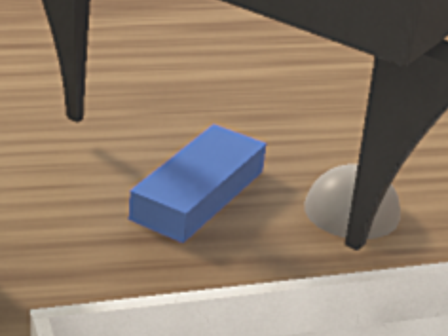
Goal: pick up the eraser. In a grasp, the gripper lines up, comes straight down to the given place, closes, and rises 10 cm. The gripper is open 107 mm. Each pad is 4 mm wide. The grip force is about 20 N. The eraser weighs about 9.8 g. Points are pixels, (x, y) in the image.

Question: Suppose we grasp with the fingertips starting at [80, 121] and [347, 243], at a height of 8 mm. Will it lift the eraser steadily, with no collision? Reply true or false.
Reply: true
